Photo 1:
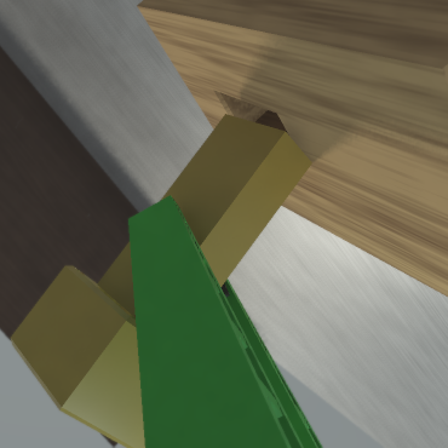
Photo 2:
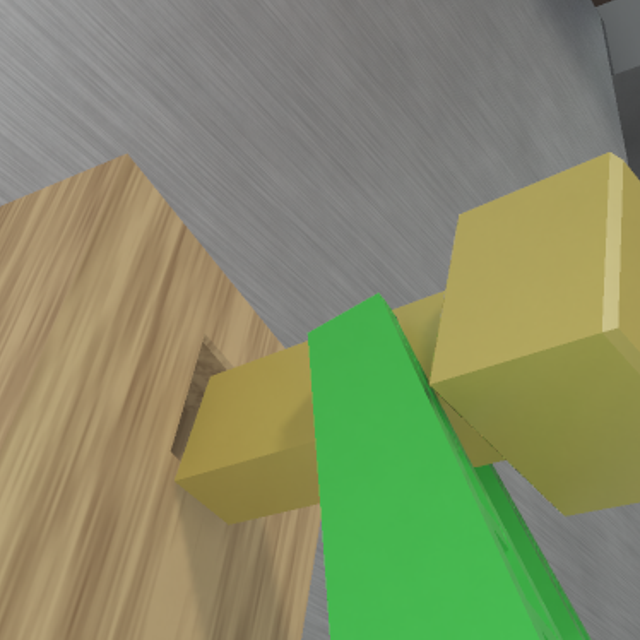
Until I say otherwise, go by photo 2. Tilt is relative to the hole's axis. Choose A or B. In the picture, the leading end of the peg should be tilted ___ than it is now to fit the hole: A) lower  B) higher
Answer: B
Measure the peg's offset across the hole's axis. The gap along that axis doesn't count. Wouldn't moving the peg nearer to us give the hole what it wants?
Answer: No
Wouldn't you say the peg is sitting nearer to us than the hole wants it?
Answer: Yes
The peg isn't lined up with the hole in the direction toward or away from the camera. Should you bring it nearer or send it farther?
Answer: Farther
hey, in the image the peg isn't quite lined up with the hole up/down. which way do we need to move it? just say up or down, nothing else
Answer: up
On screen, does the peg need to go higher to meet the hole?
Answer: Yes
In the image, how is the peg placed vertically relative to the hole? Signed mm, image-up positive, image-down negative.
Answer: -4 mm
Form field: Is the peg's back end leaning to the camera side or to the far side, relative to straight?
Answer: The back end leans 10° to the camera side.
